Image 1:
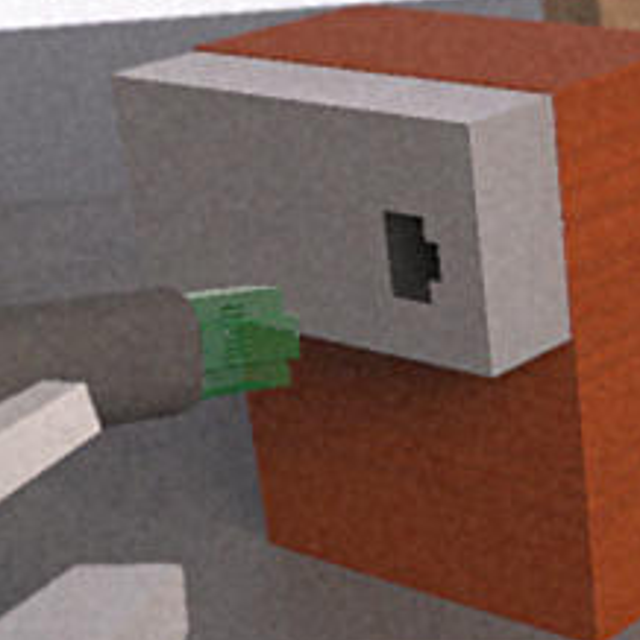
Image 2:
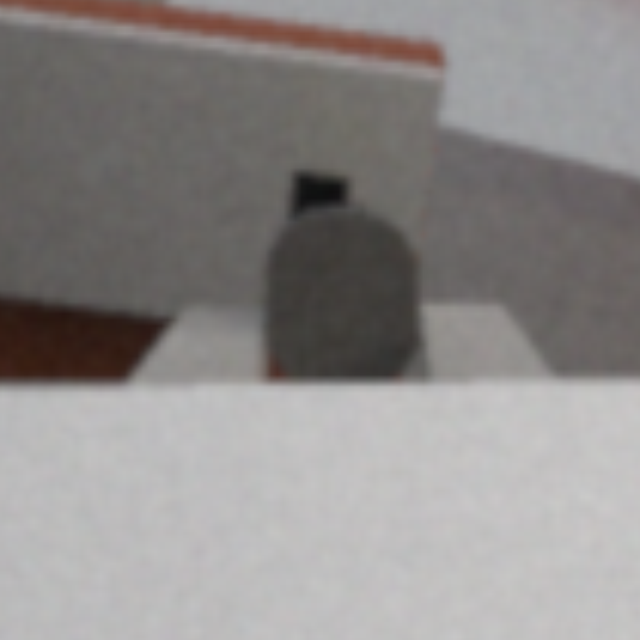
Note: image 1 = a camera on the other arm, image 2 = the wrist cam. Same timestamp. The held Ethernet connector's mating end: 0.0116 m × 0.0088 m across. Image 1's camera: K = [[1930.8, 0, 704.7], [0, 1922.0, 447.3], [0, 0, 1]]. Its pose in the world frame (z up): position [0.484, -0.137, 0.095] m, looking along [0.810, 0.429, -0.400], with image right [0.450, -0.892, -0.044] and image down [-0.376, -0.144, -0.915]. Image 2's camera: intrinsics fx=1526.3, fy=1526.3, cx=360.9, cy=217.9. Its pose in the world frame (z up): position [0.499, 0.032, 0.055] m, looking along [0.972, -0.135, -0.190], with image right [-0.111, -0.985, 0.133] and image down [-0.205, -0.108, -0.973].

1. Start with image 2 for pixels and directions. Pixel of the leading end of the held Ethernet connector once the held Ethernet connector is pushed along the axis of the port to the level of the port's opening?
(357, 229)

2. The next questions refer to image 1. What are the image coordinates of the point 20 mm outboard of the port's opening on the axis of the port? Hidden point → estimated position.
(298, 301)

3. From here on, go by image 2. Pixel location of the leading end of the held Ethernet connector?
(348, 285)

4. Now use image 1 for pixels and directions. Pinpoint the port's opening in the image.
(407, 257)

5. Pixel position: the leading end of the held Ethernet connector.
(268, 334)

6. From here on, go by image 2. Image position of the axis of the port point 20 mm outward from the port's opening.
(306, 256)

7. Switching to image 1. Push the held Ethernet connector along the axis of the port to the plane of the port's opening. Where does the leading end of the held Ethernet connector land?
(436, 264)

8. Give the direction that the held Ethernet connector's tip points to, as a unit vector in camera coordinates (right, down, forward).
[0.57, -0.16, 0.81]

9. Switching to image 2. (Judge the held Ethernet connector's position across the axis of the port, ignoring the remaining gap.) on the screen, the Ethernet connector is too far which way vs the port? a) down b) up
a

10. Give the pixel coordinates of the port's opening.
(316, 221)

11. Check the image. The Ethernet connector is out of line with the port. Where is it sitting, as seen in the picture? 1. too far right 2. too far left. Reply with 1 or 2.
1

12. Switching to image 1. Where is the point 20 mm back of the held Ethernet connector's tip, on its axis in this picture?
(133, 354)

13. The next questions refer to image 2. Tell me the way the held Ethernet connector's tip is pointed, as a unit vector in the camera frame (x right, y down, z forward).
[0.00, 0.01, 1.00]

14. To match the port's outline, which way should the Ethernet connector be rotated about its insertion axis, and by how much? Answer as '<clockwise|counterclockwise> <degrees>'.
clockwise 8.4

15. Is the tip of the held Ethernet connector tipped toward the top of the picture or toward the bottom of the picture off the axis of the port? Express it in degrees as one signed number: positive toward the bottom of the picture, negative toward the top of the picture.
11.5

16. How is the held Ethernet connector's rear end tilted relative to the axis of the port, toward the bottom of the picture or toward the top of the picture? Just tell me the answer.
up
